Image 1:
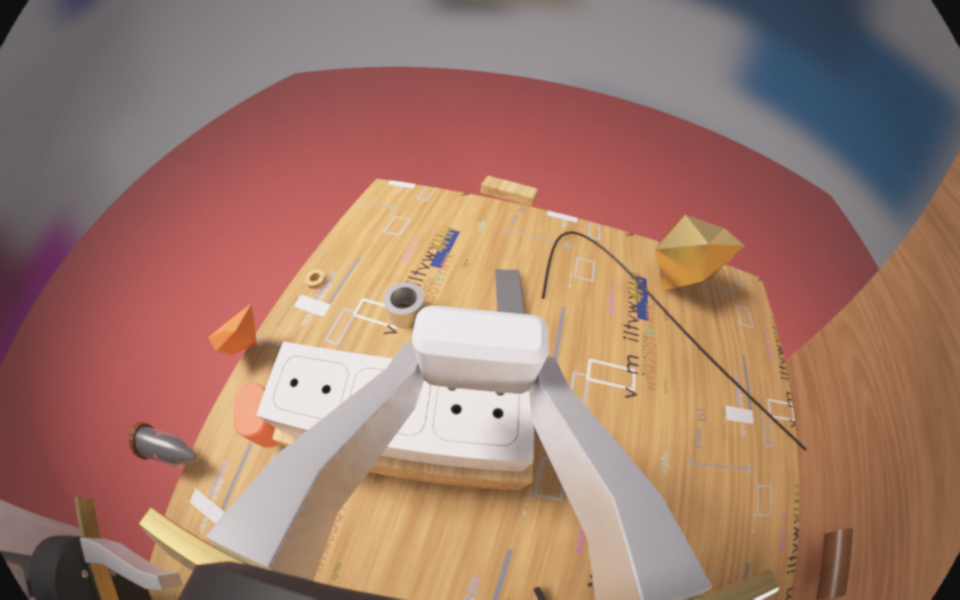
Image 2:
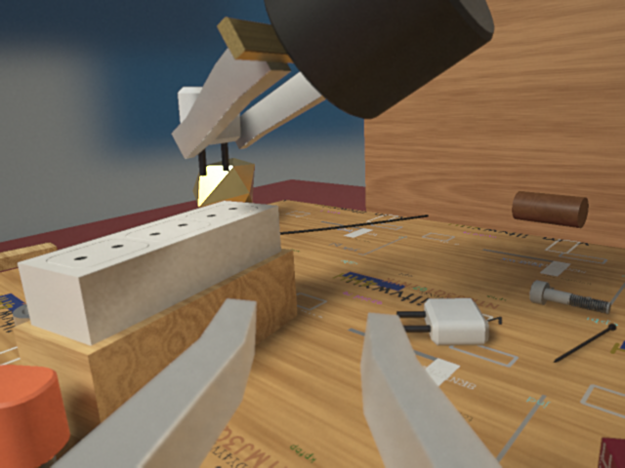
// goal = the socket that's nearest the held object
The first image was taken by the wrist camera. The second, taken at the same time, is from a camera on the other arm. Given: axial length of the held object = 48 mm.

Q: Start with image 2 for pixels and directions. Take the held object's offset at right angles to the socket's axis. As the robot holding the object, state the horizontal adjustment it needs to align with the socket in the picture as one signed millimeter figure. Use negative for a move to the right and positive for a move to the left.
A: -2.0 mm
